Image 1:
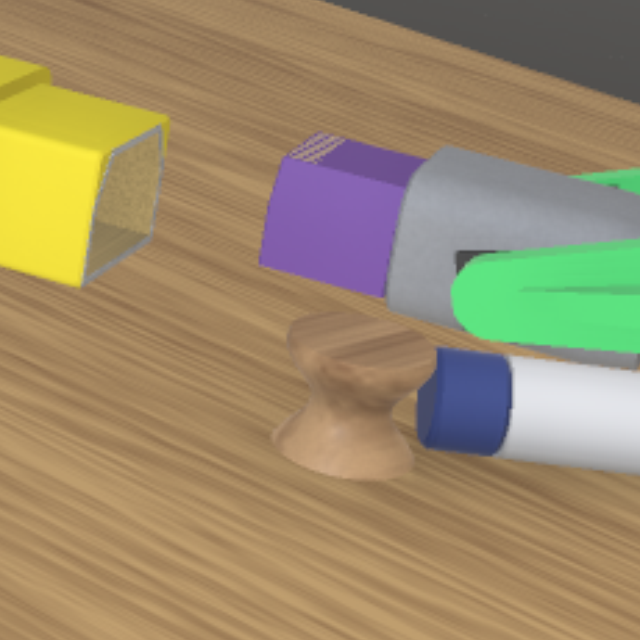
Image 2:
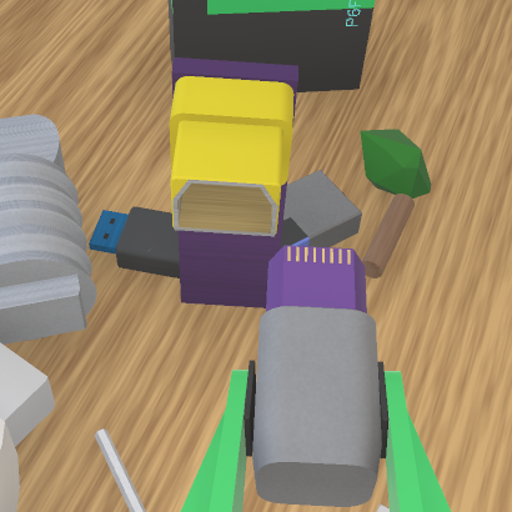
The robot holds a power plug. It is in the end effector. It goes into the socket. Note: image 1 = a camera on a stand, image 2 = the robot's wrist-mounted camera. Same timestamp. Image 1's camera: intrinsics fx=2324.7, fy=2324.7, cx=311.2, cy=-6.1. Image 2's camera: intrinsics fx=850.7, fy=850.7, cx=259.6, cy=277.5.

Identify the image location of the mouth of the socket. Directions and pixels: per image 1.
(127, 200)

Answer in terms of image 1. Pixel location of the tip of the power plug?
(291, 193)

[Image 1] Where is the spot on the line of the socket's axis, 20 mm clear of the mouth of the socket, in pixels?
(290, 243)

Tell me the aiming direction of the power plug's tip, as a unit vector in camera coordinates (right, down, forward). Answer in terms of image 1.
[-0.94, -0.22, 0.27]

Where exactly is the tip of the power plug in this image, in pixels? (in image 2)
(316, 267)

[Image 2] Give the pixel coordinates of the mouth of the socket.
(225, 208)

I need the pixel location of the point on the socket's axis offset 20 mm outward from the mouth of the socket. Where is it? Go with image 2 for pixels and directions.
(218, 285)

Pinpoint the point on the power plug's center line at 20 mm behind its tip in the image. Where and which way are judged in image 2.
(316, 353)

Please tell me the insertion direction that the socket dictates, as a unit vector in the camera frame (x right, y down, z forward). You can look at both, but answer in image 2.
[0.04, -0.79, 0.62]

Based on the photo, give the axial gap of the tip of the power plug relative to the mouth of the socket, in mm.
14 mm

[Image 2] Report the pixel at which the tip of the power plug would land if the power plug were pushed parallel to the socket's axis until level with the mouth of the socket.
(316, 214)

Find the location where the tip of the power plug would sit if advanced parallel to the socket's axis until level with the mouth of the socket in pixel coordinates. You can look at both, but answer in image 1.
(185, 165)

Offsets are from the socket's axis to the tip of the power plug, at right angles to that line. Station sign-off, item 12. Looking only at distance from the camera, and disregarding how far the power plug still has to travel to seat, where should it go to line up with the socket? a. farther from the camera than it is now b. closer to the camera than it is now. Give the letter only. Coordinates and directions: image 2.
b

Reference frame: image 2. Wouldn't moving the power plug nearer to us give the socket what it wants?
Yes

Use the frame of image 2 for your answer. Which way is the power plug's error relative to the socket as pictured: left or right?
Right

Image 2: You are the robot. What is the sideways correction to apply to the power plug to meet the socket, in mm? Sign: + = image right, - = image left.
-19 mm

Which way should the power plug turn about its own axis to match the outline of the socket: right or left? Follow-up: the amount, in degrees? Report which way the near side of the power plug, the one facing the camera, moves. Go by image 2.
right, 1 deg
